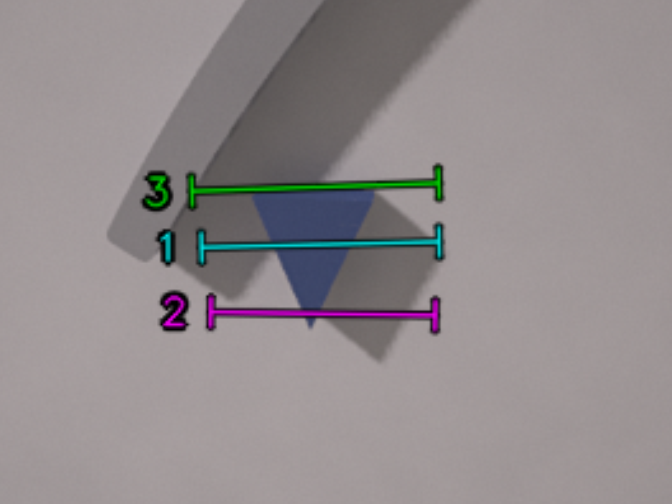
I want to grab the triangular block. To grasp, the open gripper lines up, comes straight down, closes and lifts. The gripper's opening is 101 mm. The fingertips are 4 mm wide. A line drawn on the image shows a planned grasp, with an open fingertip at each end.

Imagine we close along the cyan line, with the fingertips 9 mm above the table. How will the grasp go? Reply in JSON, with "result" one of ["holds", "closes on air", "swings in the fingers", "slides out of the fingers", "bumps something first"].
{"result": "holds"}
